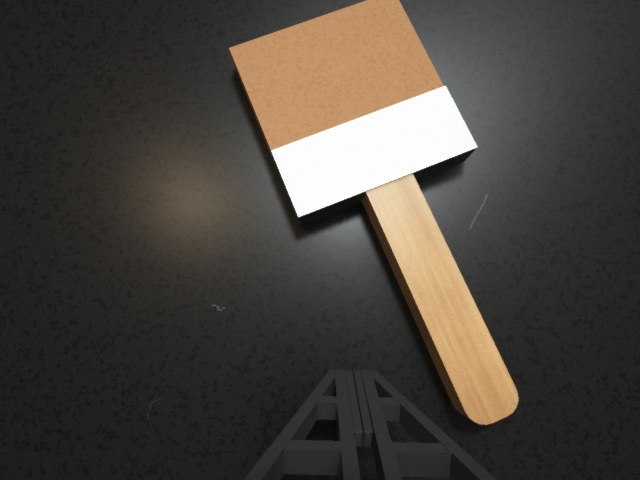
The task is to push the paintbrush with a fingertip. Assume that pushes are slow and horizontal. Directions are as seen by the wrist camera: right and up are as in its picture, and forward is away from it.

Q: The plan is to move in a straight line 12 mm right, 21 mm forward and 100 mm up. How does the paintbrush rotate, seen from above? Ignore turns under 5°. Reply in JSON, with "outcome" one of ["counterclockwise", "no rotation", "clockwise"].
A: {"outcome": "no rotation"}
